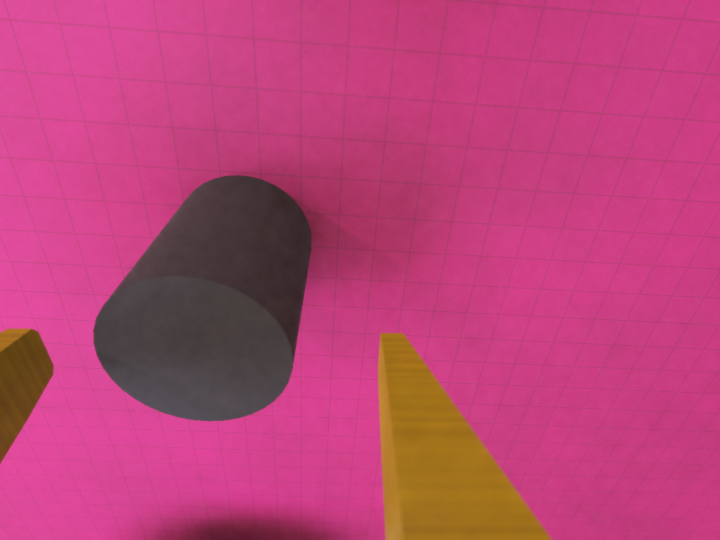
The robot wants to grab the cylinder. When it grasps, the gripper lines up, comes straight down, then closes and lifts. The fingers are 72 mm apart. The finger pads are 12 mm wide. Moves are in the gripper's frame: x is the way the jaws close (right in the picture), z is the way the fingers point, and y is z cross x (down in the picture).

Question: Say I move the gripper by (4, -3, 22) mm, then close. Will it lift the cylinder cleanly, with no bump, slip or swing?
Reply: Yes.

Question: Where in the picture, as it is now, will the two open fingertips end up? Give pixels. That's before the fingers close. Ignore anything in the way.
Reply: (109, 280) and (390, 284)

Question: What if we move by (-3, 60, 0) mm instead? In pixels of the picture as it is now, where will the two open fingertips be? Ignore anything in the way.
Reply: (109, 503) and (359, 504)

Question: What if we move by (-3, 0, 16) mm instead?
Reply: (70, 304) and (363, 308)
